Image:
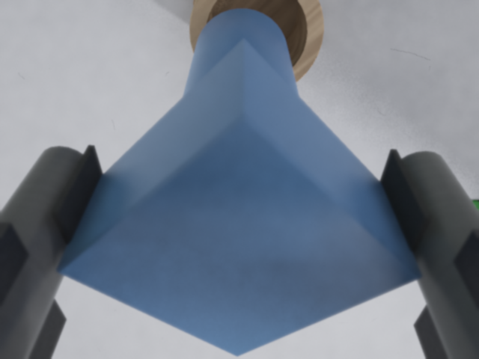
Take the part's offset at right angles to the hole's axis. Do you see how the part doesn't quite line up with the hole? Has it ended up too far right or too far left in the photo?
It's ended up too far left.
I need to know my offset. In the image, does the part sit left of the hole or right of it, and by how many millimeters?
Left of it, 5.3 mm
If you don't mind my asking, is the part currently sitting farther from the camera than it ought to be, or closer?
farther
